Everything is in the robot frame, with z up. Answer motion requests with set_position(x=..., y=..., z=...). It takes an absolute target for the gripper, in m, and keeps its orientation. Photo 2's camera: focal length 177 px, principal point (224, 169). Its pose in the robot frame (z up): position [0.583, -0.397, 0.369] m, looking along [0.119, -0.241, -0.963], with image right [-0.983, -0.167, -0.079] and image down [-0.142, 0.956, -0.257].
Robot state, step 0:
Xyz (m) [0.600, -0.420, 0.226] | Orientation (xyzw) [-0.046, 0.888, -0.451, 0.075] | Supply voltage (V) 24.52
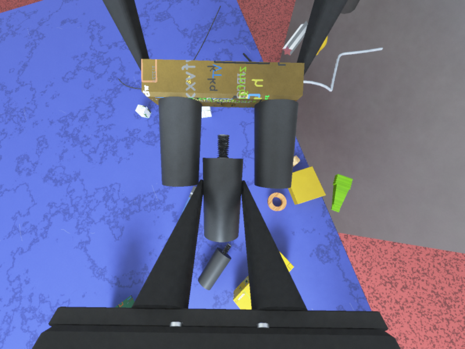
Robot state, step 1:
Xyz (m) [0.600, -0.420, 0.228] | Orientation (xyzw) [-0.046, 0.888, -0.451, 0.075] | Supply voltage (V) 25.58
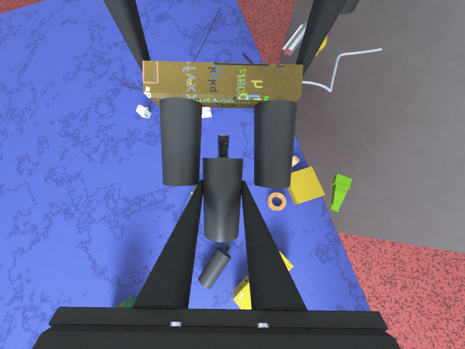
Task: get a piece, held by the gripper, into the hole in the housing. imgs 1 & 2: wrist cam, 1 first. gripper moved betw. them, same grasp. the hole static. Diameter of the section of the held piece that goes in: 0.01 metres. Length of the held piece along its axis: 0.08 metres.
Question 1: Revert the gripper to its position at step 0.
set_position(x=0.600, y=-0.420, z=0.226)
